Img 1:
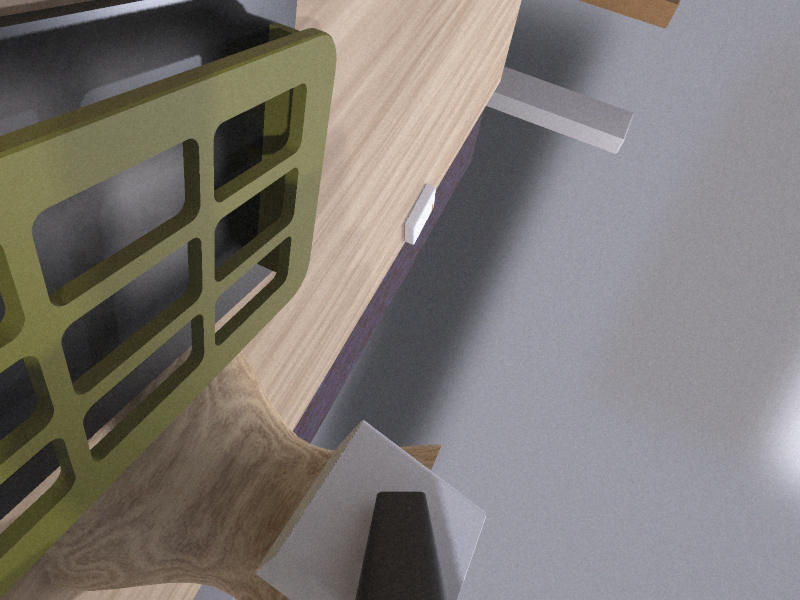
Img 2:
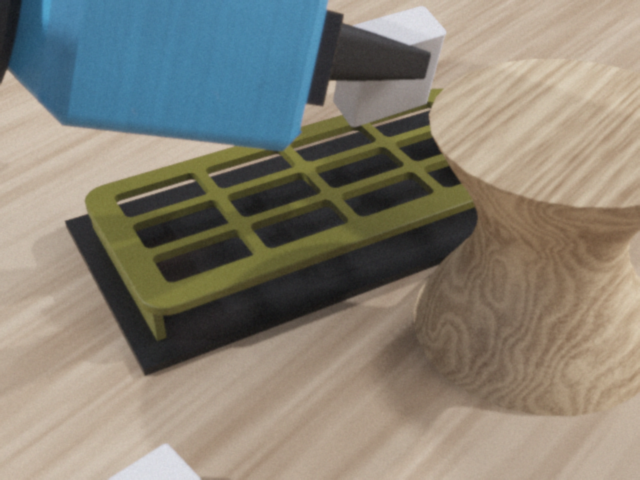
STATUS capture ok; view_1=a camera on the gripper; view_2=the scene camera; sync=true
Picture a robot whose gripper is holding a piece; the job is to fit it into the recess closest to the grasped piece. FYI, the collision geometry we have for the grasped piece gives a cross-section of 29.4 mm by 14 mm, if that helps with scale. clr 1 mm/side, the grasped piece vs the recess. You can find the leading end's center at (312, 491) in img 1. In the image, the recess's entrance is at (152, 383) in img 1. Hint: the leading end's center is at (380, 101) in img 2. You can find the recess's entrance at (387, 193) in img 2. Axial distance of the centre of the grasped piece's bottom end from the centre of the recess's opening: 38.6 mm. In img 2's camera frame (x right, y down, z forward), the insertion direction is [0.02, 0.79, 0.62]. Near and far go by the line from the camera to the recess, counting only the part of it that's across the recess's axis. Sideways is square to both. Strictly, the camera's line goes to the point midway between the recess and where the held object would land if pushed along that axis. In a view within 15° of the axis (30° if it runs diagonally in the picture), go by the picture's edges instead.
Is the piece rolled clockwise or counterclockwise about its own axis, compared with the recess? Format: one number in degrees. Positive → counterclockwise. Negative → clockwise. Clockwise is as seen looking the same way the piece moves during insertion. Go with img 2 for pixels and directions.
+1

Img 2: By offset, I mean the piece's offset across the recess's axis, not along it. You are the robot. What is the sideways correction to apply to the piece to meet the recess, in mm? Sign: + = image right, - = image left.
+3 mm

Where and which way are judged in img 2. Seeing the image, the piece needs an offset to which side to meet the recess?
The right

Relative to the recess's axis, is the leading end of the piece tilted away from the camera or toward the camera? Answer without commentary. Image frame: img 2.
away

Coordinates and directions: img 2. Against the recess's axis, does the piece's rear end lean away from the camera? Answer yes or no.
no

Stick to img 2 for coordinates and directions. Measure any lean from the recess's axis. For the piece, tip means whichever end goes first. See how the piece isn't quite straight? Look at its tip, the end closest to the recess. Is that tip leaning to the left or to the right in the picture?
Left

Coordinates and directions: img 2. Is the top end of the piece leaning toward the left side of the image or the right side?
Right side

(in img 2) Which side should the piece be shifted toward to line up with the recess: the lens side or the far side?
the far side

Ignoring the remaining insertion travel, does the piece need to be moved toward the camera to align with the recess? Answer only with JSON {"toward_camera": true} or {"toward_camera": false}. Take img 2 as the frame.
{"toward_camera": false}
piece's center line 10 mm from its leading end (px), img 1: (356, 524)
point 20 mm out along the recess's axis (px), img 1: (238, 428)
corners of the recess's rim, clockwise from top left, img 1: (80, 415), (203, 309), (204, 360), (94, 467)
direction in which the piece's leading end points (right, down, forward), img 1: [-0.80, -0.61, -0.01]
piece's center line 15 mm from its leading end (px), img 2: (387, 67)
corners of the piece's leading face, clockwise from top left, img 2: (331, 99), (406, 75), (428, 103), (352, 128)
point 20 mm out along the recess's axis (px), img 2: (389, 145)
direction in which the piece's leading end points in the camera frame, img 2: [-0.10, 0.59, 0.80]
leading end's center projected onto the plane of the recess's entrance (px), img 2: (377, 197)
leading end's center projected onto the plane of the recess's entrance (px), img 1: (136, 398)

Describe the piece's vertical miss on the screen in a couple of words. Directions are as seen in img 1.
Too far down
